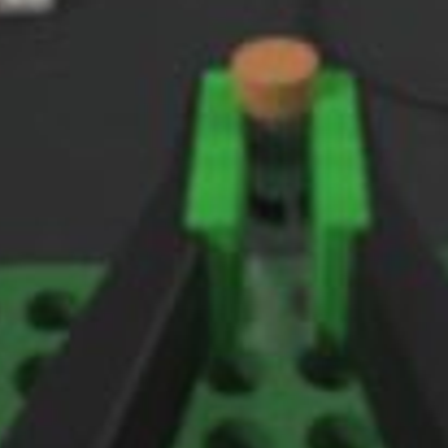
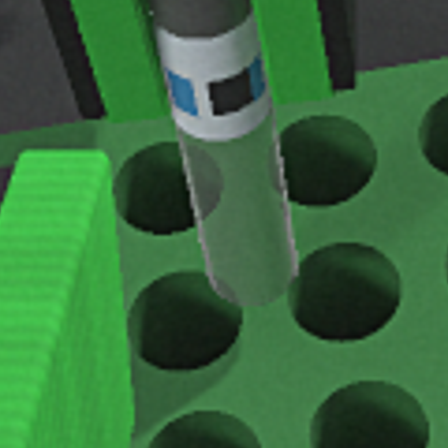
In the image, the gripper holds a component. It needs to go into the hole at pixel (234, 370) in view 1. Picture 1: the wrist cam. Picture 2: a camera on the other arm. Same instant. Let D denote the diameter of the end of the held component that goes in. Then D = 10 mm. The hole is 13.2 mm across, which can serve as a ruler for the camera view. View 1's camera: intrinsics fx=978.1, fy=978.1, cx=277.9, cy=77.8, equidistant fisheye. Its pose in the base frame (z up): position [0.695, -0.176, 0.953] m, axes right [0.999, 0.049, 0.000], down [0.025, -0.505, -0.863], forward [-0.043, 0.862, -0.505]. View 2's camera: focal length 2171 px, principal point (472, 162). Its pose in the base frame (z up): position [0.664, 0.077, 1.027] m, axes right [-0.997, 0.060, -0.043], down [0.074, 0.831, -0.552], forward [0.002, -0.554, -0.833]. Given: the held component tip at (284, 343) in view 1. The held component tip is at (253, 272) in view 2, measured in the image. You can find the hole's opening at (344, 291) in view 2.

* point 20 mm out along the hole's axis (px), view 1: (230, 295)
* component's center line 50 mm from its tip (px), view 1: (277, 128)
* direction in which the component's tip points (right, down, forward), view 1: [0.02, 0.83, 0.55]
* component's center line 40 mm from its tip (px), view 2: (209, 39)
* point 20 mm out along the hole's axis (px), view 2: (326, 196)
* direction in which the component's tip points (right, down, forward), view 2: [0.03, 0.60, 0.80]
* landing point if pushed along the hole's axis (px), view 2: (261, 304)
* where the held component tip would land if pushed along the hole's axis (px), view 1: (283, 369)
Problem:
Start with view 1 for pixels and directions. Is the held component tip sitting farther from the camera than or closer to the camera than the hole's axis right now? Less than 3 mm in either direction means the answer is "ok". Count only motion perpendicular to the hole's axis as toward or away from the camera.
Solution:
ok
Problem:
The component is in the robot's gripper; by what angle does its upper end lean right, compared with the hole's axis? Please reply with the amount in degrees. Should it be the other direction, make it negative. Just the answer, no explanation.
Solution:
-1
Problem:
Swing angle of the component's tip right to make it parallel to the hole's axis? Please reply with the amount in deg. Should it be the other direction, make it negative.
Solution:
-1
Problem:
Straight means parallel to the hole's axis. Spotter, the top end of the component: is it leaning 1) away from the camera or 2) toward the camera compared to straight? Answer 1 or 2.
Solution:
2
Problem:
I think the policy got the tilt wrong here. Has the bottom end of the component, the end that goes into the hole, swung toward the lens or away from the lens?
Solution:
away
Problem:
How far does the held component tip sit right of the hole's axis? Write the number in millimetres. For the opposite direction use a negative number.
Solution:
9.5
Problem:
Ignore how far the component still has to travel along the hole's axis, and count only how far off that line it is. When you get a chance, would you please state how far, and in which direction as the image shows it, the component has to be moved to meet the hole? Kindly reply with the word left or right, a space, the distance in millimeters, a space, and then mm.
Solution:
left 9.5 mm
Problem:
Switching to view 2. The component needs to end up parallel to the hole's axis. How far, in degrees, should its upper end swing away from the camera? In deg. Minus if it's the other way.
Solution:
-3
